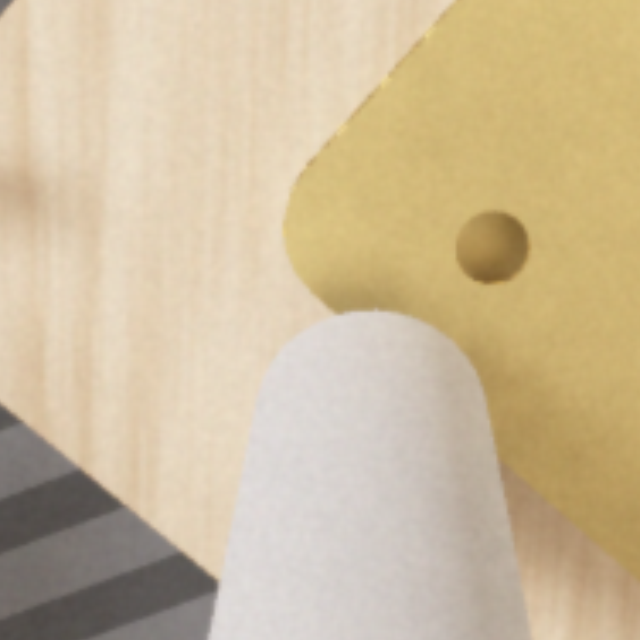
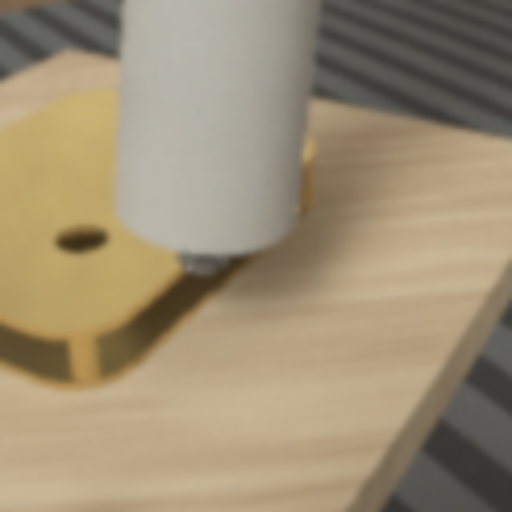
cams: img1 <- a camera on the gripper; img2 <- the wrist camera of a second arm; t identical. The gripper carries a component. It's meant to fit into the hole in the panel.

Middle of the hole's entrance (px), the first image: [492, 248]
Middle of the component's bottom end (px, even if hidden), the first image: [371, 392]
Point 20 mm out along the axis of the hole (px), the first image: [511, 269]
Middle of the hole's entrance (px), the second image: [81, 238]
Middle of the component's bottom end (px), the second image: [202, 259]
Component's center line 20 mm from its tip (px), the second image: [209, 164]
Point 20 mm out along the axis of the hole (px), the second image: [71, 149]
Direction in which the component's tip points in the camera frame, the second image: [-0.08, 0.87, 0.48]
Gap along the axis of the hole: 3 mm
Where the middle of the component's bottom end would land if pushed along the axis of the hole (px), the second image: [202, 273]
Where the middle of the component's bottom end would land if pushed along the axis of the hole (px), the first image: [370, 387]
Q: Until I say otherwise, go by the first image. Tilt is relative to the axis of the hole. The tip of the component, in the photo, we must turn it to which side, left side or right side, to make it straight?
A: left
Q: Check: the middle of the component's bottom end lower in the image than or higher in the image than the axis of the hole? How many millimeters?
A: 22 mm lower
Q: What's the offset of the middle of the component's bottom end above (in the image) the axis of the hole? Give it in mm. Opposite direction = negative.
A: -22
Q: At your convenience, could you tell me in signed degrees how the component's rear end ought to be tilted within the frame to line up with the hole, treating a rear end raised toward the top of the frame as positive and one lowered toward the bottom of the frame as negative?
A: +5°
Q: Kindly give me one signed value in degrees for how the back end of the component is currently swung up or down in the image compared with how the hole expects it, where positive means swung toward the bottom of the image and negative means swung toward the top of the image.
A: +5°
